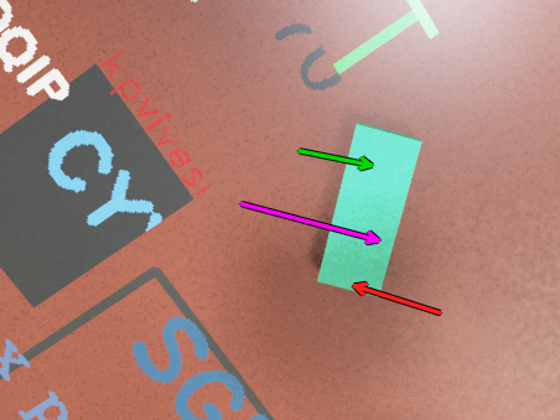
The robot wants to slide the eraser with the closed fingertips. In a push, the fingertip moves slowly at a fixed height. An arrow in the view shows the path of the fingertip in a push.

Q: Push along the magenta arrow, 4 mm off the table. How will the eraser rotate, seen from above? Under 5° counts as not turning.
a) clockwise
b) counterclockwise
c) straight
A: b
